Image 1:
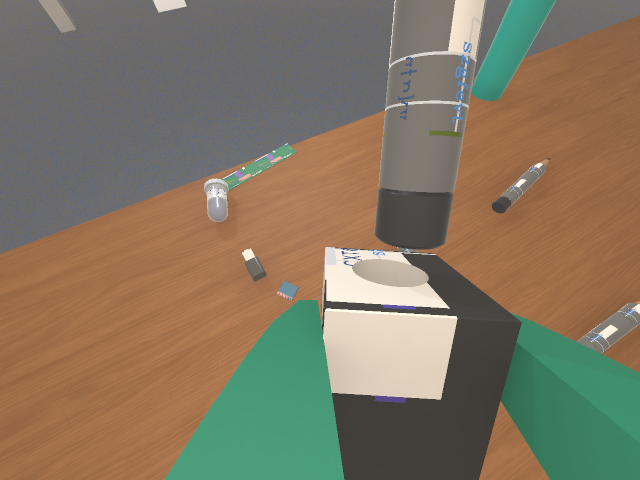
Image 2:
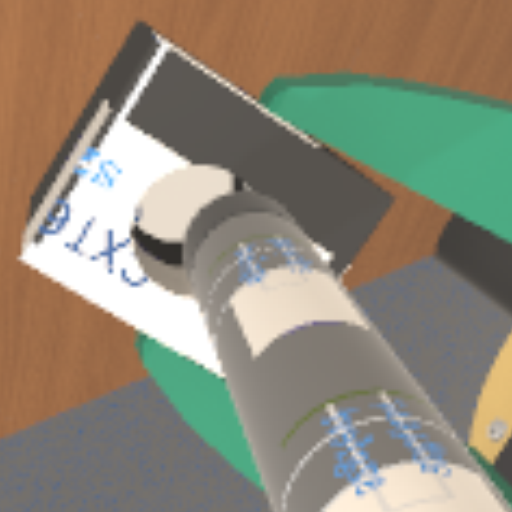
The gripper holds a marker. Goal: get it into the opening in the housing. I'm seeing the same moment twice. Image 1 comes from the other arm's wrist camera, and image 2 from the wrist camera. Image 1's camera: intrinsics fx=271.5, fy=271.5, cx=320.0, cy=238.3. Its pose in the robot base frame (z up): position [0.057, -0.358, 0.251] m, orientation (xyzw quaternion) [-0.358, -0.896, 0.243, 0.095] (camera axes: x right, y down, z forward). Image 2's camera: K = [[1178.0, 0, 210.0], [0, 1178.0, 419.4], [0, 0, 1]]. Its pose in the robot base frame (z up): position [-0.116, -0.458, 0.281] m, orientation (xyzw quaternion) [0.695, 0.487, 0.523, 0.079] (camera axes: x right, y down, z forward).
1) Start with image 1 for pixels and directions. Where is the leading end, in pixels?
(408, 239)
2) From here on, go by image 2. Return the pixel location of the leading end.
(240, 248)
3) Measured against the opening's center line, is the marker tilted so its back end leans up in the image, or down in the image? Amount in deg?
2 deg down
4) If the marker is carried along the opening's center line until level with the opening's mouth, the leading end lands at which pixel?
(231, 233)
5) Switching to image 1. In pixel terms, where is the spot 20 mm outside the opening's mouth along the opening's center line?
(397, 204)
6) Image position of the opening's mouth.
(389, 271)
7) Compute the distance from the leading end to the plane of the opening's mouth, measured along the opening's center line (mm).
11.1
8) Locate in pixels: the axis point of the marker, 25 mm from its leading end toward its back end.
(420, 141)
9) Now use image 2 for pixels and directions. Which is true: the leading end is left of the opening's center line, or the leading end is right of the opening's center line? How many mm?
5.4 mm right
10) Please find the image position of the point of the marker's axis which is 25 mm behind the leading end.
(267, 298)
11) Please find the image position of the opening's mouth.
(198, 232)
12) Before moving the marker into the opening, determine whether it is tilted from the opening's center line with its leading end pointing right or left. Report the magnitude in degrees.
1 deg left
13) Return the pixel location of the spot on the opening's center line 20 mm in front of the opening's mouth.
(212, 262)
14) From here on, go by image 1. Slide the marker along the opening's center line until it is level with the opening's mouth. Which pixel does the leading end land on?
(403, 277)
